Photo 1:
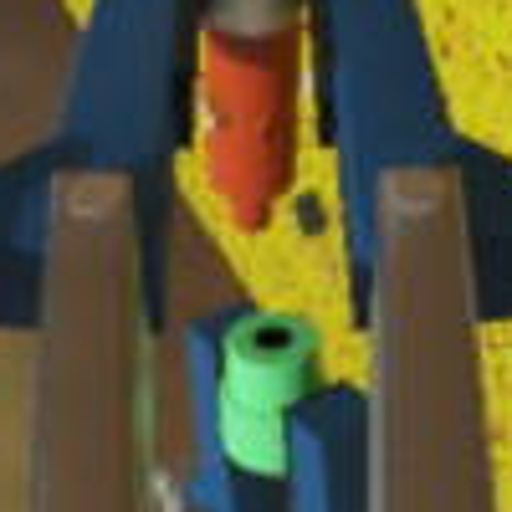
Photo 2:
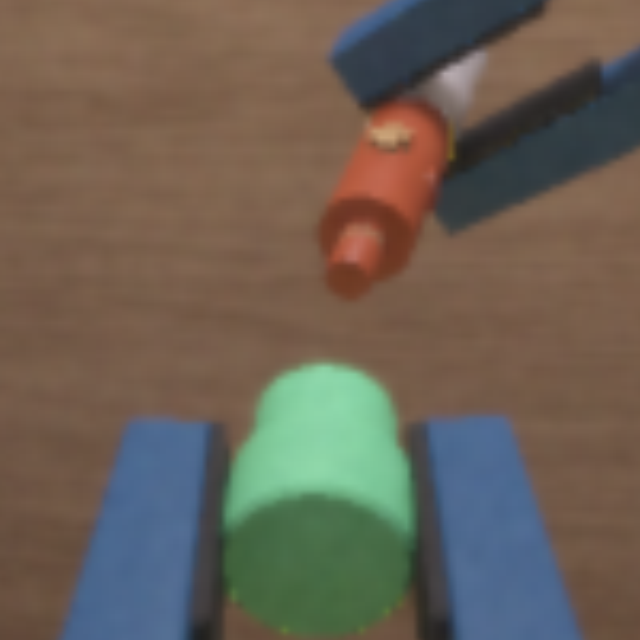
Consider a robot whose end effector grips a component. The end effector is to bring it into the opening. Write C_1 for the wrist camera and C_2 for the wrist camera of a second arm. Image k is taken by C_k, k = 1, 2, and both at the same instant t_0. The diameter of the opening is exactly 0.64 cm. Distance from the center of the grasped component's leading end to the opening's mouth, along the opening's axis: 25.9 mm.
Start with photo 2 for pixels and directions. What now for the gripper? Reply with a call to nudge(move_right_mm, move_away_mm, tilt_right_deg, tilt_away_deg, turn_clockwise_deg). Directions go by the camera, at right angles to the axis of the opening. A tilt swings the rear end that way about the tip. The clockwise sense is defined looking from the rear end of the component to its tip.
nudge(-1.4, 3.6, -11, 5, 0)
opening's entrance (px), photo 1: (273, 337)
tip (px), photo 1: (251, 220)
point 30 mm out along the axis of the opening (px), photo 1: (265, 184)
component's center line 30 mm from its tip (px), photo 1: (252, 63)
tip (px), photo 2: (347, 280)
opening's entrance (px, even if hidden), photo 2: (325, 424)
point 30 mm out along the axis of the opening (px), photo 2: (334, 292)
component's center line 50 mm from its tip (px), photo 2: (422, 109)
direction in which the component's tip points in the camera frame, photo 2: [-0.24, 0.33, -0.91]
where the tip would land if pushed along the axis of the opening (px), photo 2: (341, 394)
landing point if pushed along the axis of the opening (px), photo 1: (259, 352)
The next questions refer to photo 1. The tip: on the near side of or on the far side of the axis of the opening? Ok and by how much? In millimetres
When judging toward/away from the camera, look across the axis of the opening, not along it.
near side, 3.3 mm
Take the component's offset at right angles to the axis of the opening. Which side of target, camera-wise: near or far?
Near.
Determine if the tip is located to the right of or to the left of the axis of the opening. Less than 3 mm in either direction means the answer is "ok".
ok
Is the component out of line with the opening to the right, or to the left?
left
